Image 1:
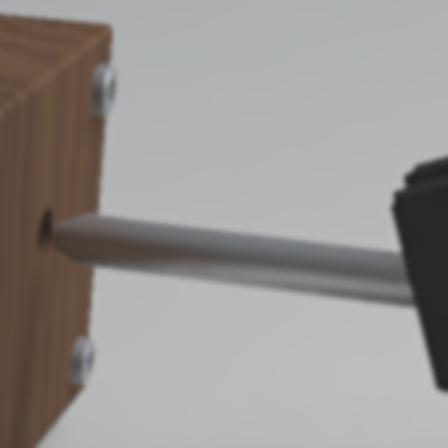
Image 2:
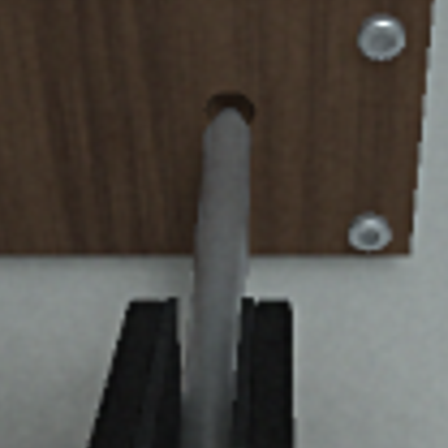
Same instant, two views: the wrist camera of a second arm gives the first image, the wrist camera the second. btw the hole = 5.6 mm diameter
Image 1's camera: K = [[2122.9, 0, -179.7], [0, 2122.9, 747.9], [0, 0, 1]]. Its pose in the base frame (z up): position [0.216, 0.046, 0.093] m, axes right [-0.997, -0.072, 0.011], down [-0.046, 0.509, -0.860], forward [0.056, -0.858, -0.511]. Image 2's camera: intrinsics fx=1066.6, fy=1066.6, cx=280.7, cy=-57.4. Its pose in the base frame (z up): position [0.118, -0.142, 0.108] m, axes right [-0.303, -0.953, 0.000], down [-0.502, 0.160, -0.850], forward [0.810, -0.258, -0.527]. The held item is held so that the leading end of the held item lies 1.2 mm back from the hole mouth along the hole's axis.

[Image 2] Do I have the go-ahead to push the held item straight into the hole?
Yes. It's lined up and straight, so push it straight in.
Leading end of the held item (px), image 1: [56, 236]
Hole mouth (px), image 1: [45, 235]
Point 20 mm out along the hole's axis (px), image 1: [243, 260]
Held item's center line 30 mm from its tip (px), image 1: [359, 274]
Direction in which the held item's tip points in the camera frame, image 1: [-0.93, -0.20, 0.31]
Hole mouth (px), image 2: [230, 110]
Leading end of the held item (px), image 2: [229, 117]
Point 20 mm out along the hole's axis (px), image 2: [222, 247]
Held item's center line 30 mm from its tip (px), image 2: [215, 344]
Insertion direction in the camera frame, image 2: [0.00, -0.53, 0.85]
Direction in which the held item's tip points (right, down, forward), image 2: [0.00, -0.53, 0.85]
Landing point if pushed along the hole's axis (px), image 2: [229, 110]
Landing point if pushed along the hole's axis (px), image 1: [45, 234]
